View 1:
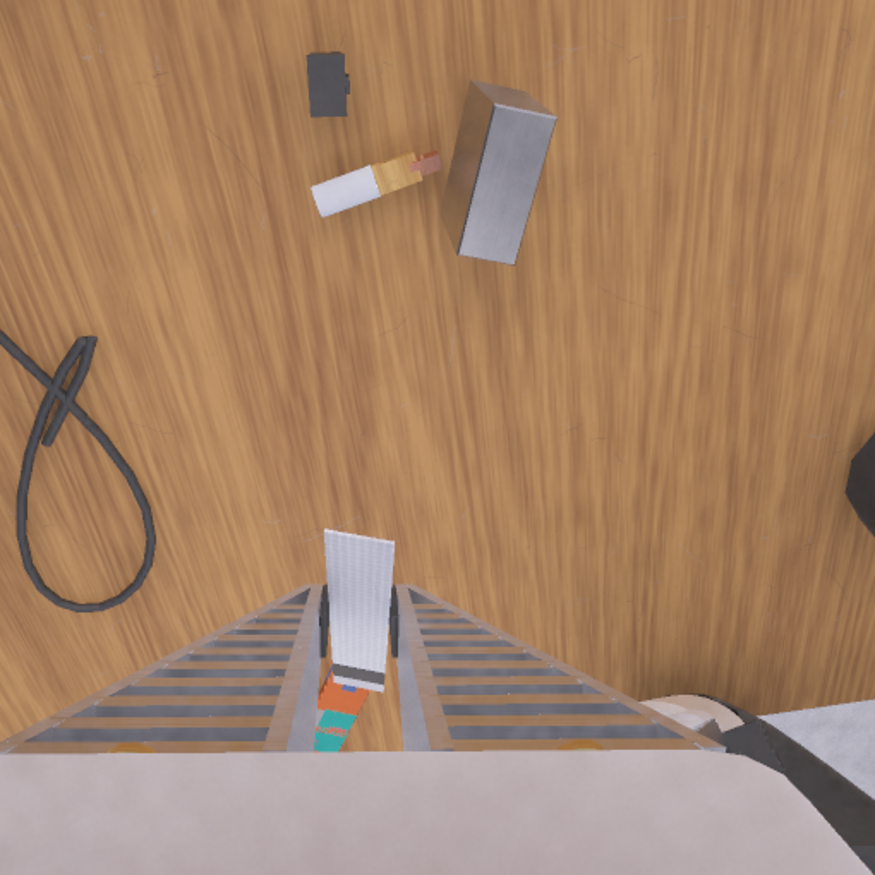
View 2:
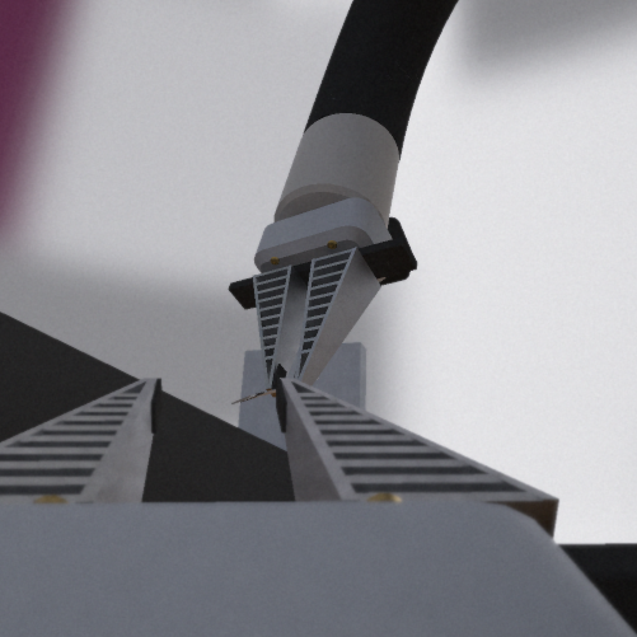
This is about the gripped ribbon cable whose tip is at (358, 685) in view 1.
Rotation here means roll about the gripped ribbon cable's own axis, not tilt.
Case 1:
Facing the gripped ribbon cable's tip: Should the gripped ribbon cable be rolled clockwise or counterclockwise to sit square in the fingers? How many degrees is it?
Clockwise, 12 degrees
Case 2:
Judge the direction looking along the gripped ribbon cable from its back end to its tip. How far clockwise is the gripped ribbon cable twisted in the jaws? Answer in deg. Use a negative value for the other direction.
12
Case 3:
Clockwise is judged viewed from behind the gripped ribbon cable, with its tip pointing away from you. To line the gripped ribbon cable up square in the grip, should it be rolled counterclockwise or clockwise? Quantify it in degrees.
Counterclockwise, 12 degrees
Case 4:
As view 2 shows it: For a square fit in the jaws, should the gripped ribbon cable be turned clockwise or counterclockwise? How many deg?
Clockwise, 12 degrees
